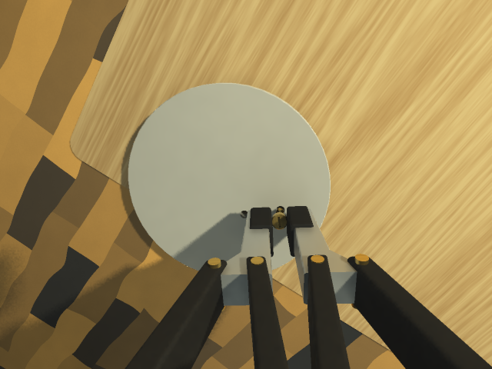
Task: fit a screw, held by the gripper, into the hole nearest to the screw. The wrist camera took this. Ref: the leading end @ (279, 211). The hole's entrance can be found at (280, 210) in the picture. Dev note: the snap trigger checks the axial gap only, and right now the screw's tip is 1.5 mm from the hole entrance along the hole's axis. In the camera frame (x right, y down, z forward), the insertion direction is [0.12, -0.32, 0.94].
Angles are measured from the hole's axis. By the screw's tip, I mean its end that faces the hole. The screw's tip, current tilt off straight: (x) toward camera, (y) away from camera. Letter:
y
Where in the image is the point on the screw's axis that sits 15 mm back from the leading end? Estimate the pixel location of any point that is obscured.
(279, 219)
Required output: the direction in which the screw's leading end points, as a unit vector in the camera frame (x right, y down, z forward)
[0.12, -0.19, 0.97]
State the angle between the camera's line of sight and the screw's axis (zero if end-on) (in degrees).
16°
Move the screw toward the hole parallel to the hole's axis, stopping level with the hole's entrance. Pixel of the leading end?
(279, 210)
